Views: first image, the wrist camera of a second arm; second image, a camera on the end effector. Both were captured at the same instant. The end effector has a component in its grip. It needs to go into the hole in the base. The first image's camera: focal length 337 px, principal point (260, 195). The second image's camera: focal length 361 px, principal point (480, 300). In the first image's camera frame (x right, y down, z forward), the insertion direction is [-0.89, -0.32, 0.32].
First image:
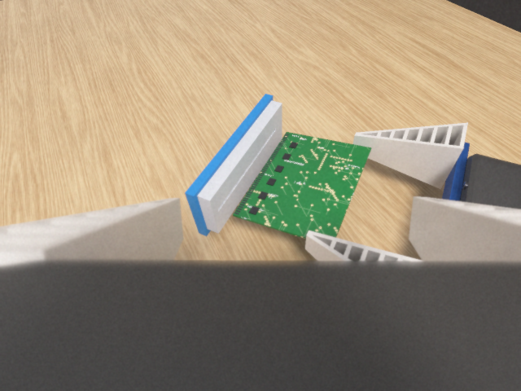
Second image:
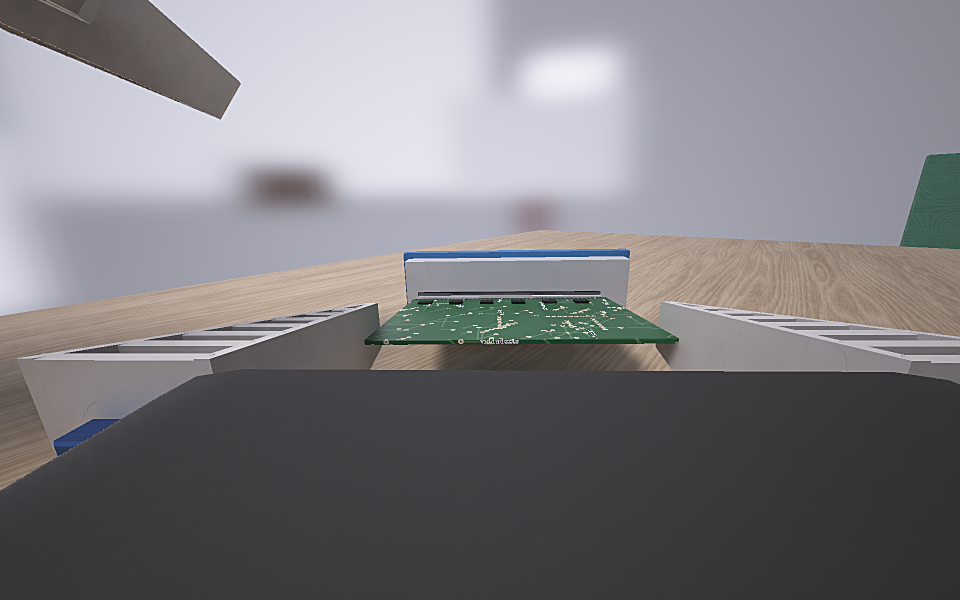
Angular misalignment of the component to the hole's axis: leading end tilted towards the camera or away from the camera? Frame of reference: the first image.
away
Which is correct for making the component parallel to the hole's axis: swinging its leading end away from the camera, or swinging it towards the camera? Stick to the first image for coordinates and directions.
towards
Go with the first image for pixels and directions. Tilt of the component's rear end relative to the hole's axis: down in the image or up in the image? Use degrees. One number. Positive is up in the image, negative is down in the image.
4
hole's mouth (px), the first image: (250, 165)
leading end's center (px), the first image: (262, 169)
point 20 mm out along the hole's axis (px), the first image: (273, 173)
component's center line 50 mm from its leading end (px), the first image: (326, 185)
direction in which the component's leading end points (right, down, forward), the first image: [-0.89, -0.25, 0.38]
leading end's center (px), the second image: (508, 299)
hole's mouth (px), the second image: (508, 293)
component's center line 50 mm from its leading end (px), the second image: (515, 325)
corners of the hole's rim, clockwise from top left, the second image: (422, 292), (596, 291), (596, 295), (422, 296)
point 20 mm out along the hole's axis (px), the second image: (509, 304)
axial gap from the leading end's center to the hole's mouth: 10.5 mm
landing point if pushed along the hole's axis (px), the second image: (508, 293)
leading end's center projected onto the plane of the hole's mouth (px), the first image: (249, 165)
